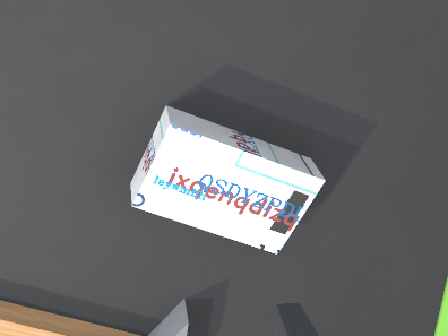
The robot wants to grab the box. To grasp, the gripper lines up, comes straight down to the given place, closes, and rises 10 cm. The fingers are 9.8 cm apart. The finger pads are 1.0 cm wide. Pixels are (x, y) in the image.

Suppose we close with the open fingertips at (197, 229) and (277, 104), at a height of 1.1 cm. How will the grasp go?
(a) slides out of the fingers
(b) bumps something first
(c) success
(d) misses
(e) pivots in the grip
c
